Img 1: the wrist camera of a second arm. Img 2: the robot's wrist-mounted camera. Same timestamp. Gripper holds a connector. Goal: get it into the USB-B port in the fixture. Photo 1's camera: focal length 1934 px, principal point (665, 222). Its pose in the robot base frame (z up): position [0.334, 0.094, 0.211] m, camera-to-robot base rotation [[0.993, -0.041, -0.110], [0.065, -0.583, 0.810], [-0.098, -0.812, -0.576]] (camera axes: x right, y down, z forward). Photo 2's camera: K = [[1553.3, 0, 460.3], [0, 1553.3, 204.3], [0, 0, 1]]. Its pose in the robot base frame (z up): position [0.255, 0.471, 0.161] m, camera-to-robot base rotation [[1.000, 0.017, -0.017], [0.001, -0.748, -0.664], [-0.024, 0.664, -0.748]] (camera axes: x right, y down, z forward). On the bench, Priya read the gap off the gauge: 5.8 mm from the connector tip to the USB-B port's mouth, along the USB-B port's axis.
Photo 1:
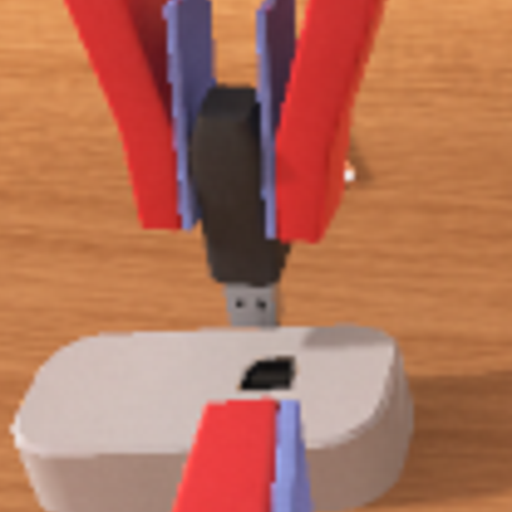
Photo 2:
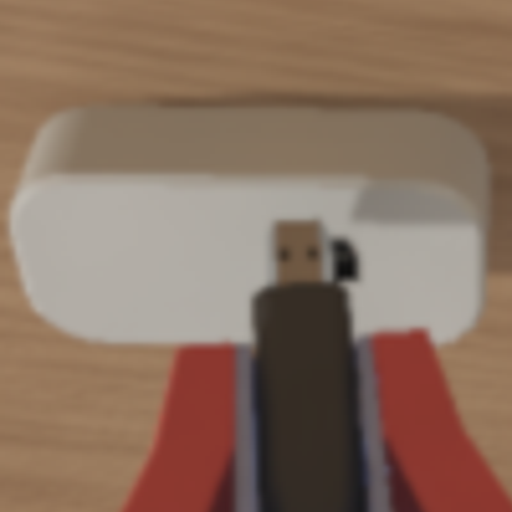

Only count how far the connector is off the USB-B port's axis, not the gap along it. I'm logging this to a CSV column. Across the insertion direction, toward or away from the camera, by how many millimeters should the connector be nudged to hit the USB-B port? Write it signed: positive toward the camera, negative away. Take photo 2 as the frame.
-8.6

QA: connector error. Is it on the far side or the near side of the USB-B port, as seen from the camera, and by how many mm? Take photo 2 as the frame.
Near side, 8.6 mm

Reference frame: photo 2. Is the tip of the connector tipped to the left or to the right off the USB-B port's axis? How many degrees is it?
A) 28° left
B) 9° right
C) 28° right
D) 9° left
D

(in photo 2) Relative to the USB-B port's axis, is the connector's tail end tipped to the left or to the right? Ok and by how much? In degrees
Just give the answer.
Right, 9°

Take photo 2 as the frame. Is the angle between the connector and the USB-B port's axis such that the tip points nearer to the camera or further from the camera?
Nearer

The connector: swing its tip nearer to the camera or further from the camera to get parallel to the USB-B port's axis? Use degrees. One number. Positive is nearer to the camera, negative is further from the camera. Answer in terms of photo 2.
-5
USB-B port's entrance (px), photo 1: (269, 374)
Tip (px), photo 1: (259, 313)
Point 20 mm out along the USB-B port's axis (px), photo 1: (241, 277)
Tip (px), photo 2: (297, 238)
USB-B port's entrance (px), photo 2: (326, 259)
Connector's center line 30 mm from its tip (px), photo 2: (309, 441)
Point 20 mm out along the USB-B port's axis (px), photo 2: (311, 374)
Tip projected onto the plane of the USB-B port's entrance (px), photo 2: (302, 207)
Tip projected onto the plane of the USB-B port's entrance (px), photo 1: (267, 339)
